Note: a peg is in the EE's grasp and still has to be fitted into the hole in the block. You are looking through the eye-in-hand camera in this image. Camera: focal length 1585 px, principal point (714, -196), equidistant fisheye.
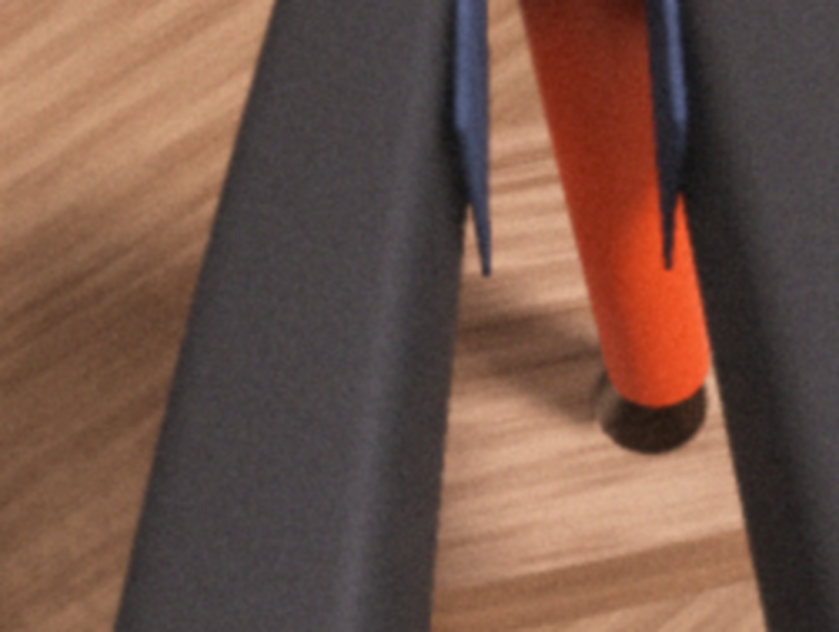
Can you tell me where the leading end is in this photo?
(658, 363)

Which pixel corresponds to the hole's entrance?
(649, 400)

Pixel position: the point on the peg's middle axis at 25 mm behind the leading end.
(628, 219)

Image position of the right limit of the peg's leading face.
(709, 362)

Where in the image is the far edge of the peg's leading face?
(662, 321)

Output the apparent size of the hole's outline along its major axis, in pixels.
113

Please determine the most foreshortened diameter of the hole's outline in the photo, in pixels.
104

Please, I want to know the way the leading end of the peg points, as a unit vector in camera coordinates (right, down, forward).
[0.09, 0.80, 0.59]

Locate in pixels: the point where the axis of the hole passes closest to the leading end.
(652, 368)

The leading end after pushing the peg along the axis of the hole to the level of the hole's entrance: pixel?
(655, 395)

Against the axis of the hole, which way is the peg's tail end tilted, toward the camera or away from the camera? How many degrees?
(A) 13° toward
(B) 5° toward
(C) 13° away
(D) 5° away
C

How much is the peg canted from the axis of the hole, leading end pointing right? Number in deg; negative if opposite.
9

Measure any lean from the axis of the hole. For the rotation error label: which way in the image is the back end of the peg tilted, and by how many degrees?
Left, 9°

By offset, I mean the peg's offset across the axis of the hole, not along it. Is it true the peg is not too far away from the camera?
No

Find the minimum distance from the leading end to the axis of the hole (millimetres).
0.9
